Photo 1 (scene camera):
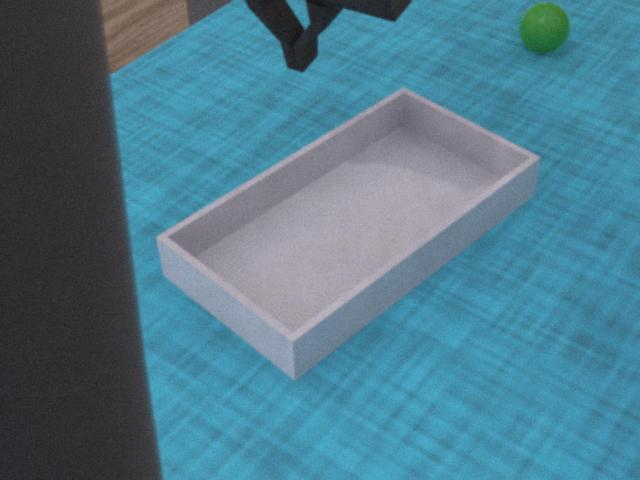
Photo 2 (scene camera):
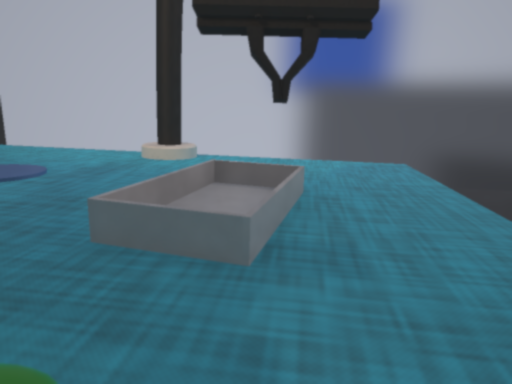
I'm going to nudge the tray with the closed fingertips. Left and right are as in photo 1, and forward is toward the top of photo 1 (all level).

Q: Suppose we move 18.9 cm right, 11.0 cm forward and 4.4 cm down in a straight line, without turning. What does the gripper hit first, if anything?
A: Nothing
